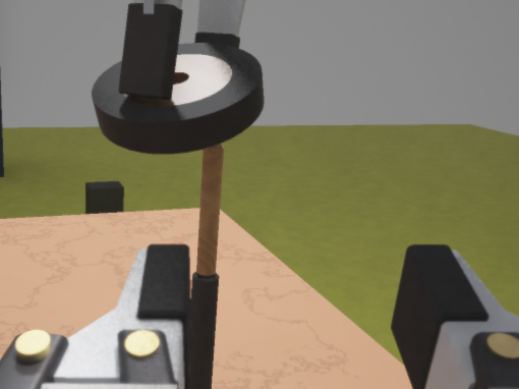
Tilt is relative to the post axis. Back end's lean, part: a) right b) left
b
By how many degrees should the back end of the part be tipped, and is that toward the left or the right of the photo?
10°, toward the right.
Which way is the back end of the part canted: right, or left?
It's canted left.
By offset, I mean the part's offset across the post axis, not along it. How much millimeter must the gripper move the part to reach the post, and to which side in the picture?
11.3 mm to the right
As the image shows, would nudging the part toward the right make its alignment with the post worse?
No
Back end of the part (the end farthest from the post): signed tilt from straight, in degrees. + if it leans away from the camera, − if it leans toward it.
-21°
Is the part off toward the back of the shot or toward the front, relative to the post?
Toward the front
